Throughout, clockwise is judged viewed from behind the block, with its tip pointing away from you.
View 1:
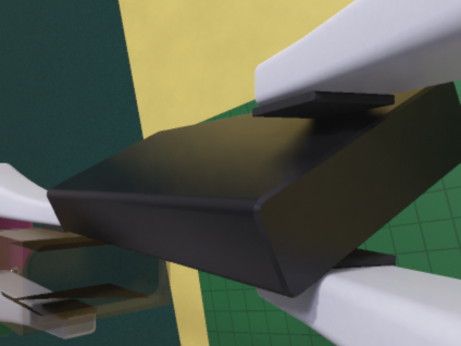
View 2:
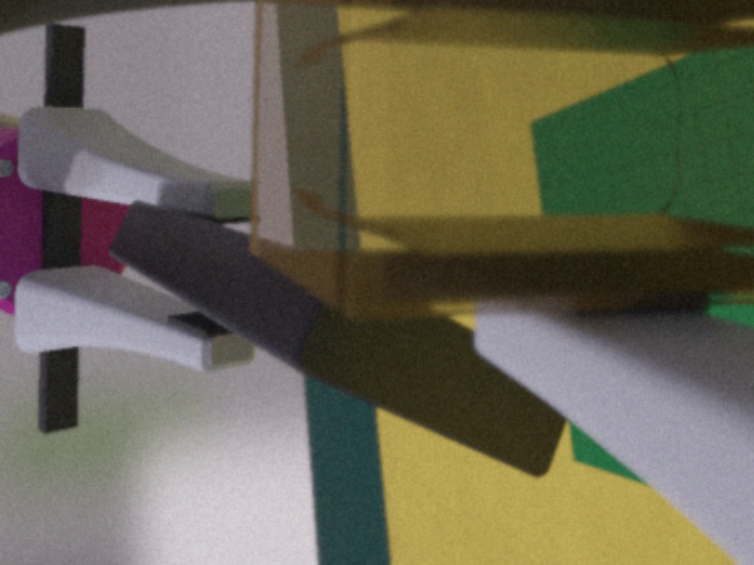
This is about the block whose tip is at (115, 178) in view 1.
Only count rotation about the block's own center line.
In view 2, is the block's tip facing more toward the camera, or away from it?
Toward
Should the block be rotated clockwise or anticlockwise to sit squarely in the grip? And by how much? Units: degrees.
Clockwise, 26°
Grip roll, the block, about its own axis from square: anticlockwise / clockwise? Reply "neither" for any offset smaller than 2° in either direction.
Anticlockwise
